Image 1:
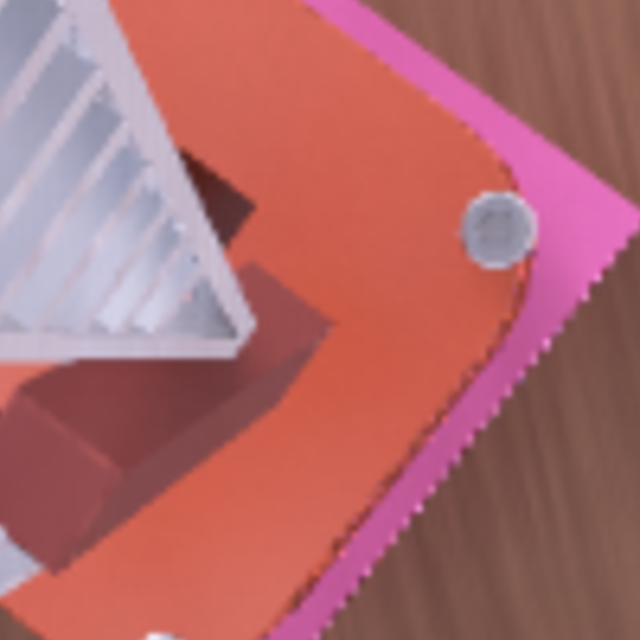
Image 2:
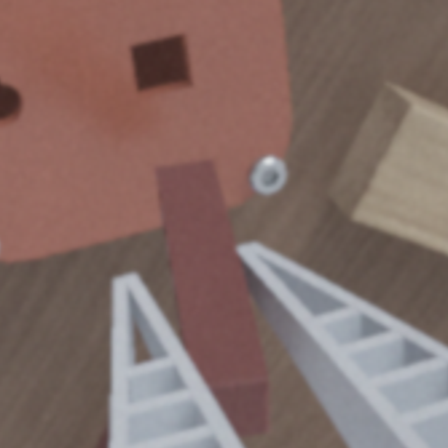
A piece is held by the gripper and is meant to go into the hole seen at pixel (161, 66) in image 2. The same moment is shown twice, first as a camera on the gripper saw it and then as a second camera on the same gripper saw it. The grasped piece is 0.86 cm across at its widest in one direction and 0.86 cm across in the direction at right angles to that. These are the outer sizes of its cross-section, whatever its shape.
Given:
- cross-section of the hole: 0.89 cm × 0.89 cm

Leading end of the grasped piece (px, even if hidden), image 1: [266, 332]
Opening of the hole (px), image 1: [188, 216]
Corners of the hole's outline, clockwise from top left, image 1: [178, 145], [257, 205], [198, 287], [120, 227]
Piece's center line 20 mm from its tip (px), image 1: [186, 384]
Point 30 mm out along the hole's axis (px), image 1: [98, 202]
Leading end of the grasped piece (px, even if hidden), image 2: [186, 186]
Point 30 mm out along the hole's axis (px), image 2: [231, 149]
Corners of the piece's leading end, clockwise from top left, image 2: [157, 167], [209, 160], [214, 205], [163, 212]
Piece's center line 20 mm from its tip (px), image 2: [203, 264]
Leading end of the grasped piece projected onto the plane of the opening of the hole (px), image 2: [160, 148]
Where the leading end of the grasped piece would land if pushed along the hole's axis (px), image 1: [295, 329]
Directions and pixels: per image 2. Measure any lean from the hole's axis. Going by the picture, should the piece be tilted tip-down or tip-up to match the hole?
tip-down
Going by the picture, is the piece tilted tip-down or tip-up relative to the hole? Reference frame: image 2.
tip-up
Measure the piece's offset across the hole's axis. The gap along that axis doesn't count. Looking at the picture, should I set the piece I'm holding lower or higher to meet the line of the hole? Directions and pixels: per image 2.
higher
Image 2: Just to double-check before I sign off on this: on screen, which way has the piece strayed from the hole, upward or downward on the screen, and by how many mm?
Downward, 13.7 mm
